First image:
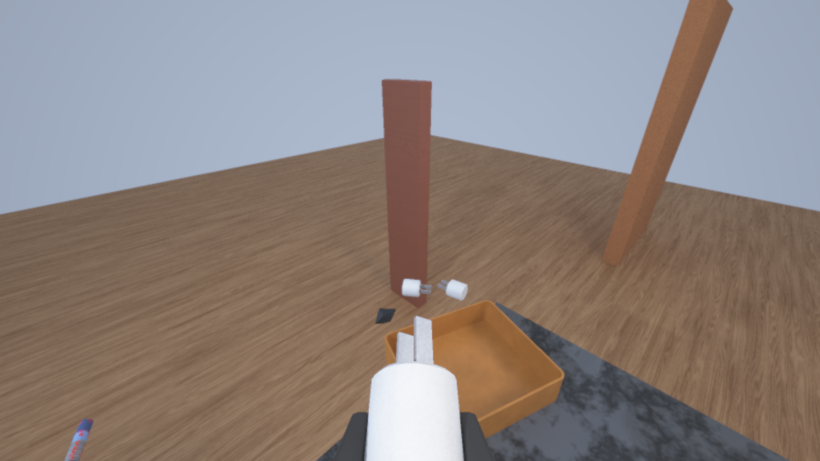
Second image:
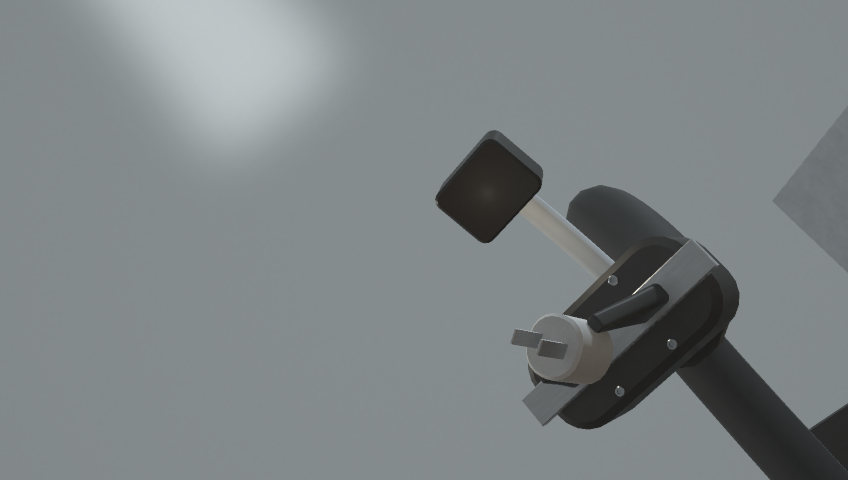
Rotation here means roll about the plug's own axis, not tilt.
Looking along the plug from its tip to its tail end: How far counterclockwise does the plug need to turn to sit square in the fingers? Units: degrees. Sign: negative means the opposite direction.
-30

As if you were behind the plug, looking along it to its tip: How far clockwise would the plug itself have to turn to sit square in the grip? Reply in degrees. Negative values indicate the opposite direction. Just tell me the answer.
-30

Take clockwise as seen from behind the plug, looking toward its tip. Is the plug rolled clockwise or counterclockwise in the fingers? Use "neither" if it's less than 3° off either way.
clockwise

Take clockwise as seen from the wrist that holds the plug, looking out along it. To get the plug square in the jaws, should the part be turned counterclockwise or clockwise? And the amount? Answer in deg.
counterclockwise, 30°
